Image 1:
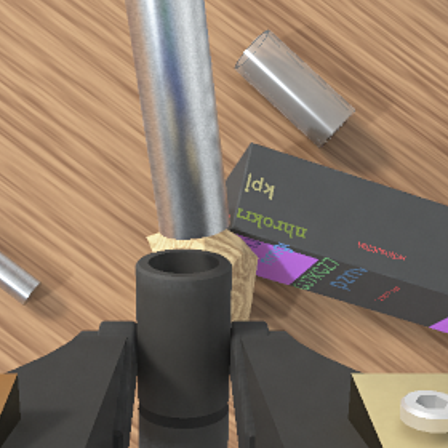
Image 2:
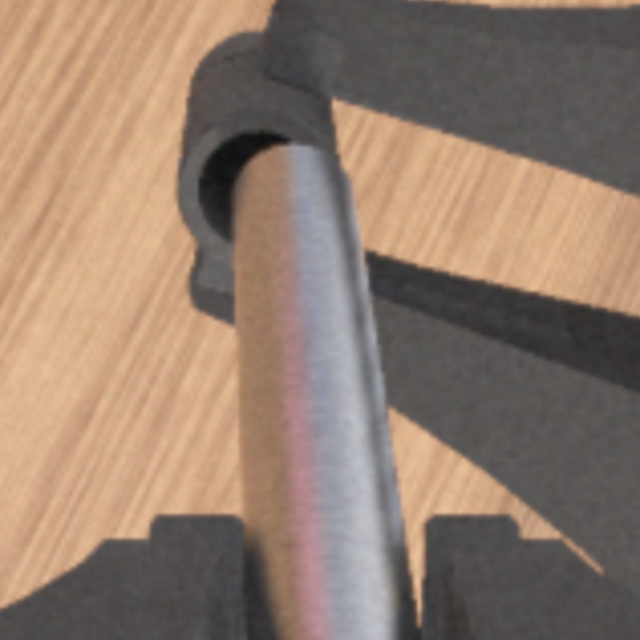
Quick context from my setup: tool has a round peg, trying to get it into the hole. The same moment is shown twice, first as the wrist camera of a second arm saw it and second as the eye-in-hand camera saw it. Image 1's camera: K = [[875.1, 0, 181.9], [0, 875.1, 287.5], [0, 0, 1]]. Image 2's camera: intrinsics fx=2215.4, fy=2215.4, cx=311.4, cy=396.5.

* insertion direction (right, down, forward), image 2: [-0.02, -0.35, 0.94]
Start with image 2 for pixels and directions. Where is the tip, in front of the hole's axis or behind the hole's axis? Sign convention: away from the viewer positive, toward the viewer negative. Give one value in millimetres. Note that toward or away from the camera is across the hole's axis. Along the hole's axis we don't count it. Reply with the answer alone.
-1
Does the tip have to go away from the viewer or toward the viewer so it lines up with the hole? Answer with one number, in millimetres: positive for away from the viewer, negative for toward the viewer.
1
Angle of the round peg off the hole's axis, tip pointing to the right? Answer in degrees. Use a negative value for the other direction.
-1
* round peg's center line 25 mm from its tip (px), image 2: [307, 357]
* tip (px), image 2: [293, 201]
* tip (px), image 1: [194, 226]
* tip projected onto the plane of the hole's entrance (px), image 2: [292, 182]
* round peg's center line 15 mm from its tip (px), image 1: [179, 113]
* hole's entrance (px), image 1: [183, 262]
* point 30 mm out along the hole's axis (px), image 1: [184, 31]
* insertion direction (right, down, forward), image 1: [0.00, 0.94, 0.34]
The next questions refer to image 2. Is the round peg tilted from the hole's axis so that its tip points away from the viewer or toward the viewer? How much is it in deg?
toward, 8°
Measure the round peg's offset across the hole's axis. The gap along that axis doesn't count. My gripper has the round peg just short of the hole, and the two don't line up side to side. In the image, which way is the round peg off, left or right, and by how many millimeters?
Right, 3 mm
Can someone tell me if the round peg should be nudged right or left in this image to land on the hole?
It should be nudged left.
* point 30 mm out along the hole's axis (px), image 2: [259, 313]
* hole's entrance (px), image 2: [259, 191]
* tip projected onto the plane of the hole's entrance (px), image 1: [194, 267]
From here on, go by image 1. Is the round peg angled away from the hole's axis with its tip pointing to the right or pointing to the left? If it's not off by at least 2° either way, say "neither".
right
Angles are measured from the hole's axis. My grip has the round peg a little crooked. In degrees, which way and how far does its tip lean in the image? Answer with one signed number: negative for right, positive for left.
-8°
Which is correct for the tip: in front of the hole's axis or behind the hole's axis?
in front
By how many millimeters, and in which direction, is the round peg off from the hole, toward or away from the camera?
2 mm toward the camera
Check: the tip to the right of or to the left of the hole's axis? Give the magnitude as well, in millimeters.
right, 1 mm
